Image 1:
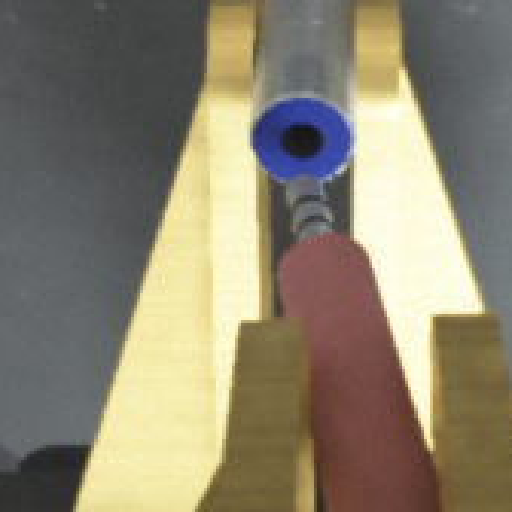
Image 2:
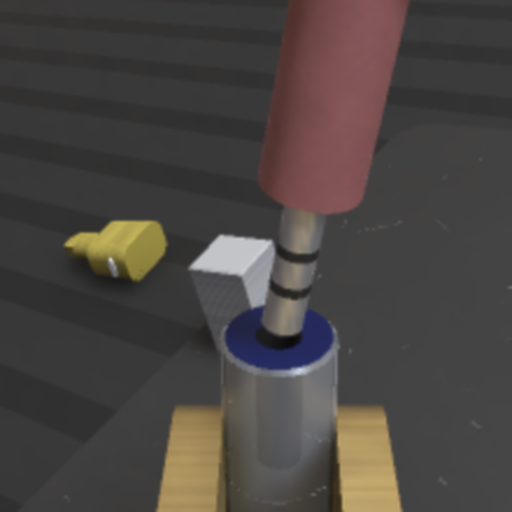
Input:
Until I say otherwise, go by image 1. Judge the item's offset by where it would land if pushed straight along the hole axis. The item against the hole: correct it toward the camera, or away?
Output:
toward the camera

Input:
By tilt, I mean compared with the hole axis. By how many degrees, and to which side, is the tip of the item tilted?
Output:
9.5° to the left
